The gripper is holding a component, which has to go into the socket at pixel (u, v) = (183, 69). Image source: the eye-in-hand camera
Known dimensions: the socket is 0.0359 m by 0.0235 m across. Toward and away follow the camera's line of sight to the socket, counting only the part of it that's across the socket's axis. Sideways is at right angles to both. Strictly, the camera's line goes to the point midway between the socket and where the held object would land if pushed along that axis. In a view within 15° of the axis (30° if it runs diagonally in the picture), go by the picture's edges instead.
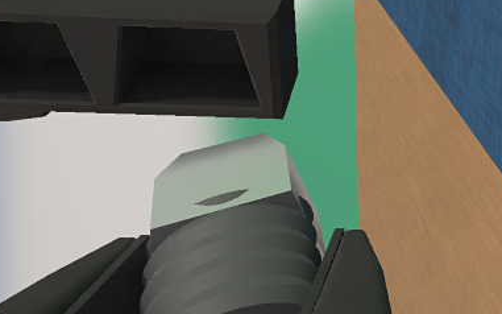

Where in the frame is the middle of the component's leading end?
(229, 168)
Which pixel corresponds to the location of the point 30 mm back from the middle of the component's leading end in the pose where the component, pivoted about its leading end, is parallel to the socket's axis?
(174, 307)
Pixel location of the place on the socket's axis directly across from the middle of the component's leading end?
(126, 169)
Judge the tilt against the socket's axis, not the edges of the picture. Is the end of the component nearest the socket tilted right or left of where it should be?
left
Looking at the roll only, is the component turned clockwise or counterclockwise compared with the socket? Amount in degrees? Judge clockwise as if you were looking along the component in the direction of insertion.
Counterclockwise, 5°
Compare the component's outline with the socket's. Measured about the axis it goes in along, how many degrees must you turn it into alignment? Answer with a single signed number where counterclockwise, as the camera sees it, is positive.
-5 degrees
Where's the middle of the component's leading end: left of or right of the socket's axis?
Right
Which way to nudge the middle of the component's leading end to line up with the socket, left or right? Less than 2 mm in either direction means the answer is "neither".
Left
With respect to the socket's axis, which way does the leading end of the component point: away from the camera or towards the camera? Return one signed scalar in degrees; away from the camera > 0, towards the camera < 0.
10
